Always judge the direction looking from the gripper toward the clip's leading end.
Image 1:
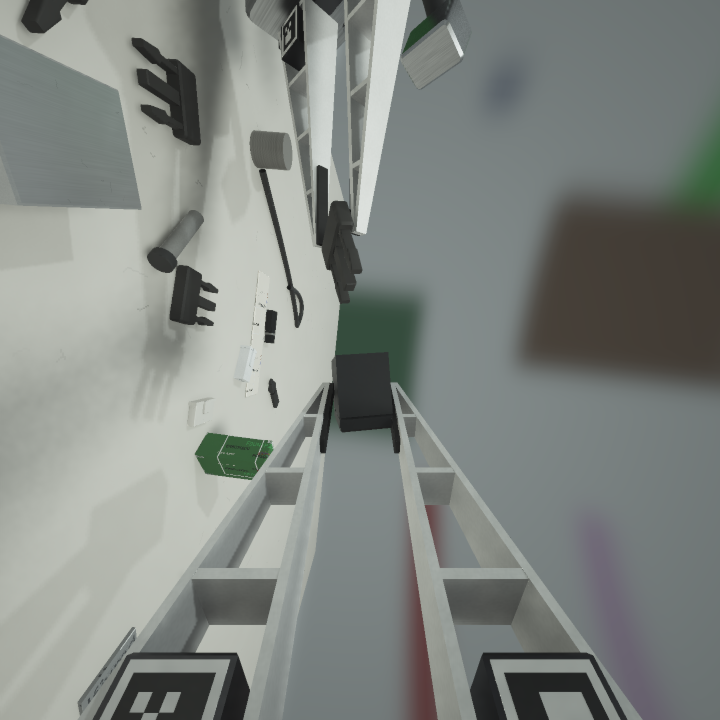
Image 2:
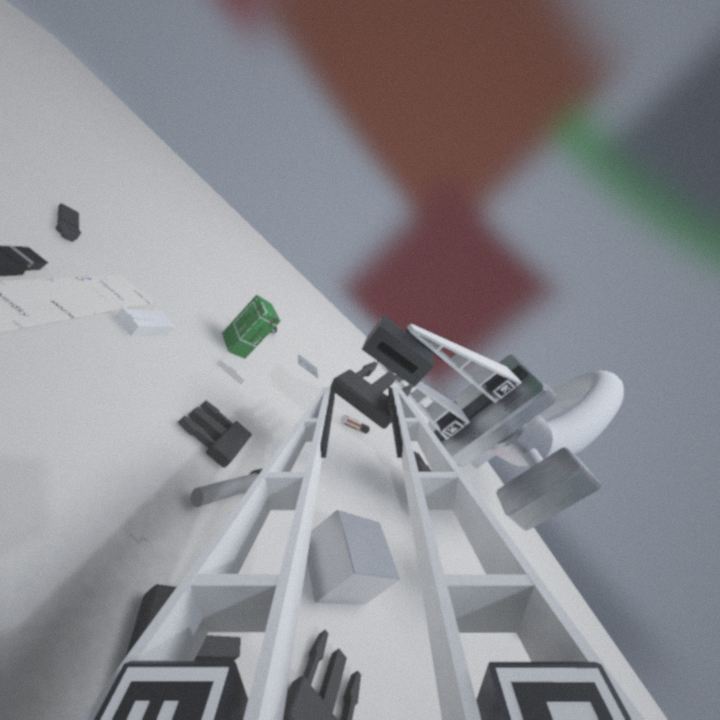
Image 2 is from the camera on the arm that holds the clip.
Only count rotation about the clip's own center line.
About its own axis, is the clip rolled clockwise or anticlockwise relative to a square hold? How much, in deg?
26° clockwise

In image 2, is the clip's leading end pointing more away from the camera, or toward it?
Away

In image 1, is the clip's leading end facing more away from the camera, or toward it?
Toward
